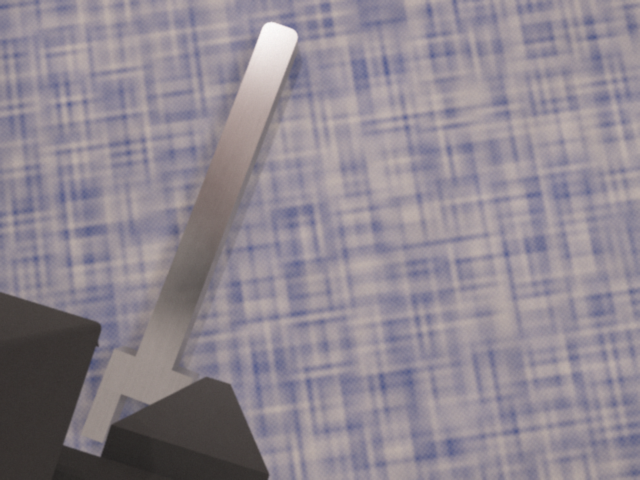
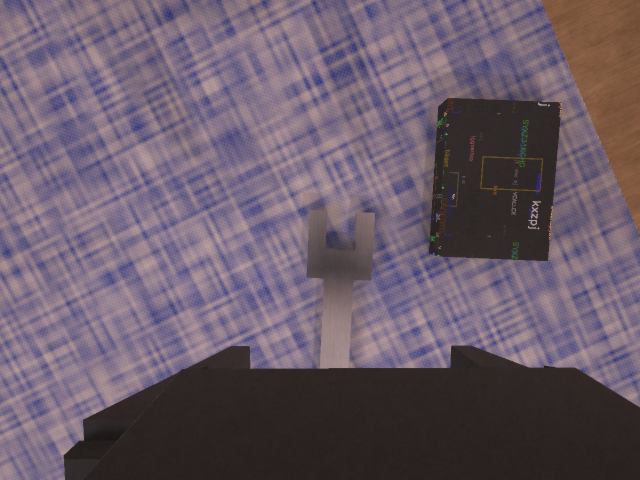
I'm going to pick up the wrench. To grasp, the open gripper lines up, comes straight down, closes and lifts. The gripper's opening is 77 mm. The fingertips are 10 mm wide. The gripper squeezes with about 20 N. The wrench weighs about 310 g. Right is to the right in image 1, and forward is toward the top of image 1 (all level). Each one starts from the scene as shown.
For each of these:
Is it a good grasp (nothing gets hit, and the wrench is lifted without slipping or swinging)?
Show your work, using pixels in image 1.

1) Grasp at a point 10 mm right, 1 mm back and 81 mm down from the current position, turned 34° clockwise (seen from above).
Open fingertips: [138, 261] and [240, 393]
Their height above the table: 3 mm
Way in: clear.
The fingers overlap it by 7 mm from their tips.
Width at the pads: 27 mm
Once gripped, the pads press on it about 20° from head-on.
Weight: about 310 g
Center of mass: [200, 250], 30 mm horizontally from the middle of where it's gripped
That's more twist than the pads can resist.
Answer: No

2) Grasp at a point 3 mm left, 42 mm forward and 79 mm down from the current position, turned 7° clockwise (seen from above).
Open fingertips: [89, 198] and [239, 265]
Their height above the table: 5 mm
Way in: clear.
The fingers overlap it by 5 mm from their tips.
Width at the pads: 16 mm
Once gripped, the pads press on it head-on.
Weight: about 310 g
Center of mass: [200, 250], 1 mm horizontally from the middle of where it's gripped
The pads can hold that.
Answer: Yes

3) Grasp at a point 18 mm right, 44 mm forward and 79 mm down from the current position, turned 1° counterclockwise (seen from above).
Open fingertips: [129, 204] and [289, 250]
Their height above the table: 6 mm
Way in: clear.
The fingers overlap it by 4 mm from their tips.
Width at the pads: 17 mm
Once gripped, the pads press on it head-on.
Weight: about 310 g
Center of mass: [200, 250], 11 mm horizontally from the middle of where it's gripped
The pads can hold that.
Answer: Yes

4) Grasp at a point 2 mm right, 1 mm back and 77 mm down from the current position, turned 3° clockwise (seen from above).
Open fingertips: [89, 297] and [248, 356]
Their height above the table: 7 mm
Way in: clear.
The fingers overlap it by 3 mm from their tips.
Width at the pads: 16 mm
Once gripped, the pads press on it head-on.
Weight: about 310 g
Center of mass: [200, 250], 37 mm horizontally from the middle of where it's gripped
The pads can hold that.
Answer: Yes

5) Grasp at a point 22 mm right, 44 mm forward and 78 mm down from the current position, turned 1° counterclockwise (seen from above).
Open fingertips: [137, 204] and [297, 250]
Their height above the table: 6 mm
Way in: clear.
The fingers overlap it by 4 mm from their tips.
Width at the pads: 17 mm
Once gripped, the pads press on it about 5° from head-on.
Weight: about 310 g
Center of mass: [200, 250], 12 mm horizontally from the middle of where it's gripped
The pads can hold that.
Answer: Yes
